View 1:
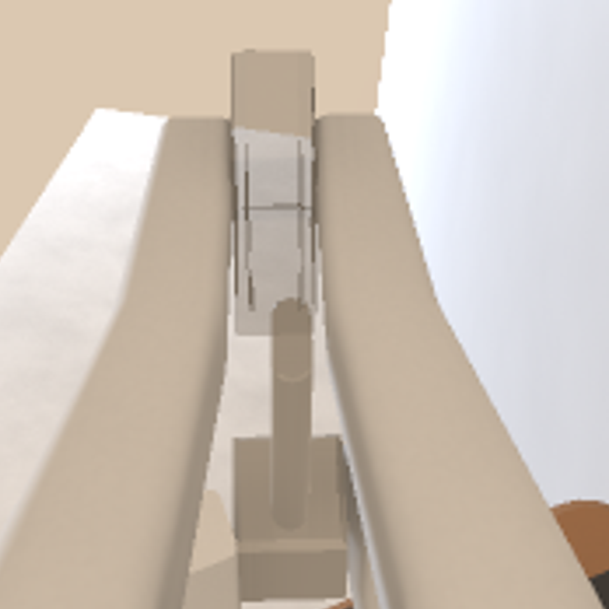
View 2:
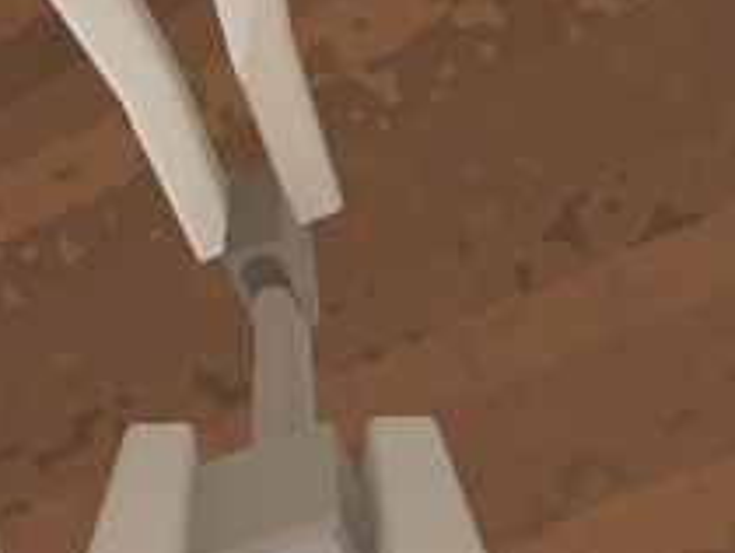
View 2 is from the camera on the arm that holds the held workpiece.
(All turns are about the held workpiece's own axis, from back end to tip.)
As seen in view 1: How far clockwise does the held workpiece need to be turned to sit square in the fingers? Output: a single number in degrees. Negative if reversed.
-20
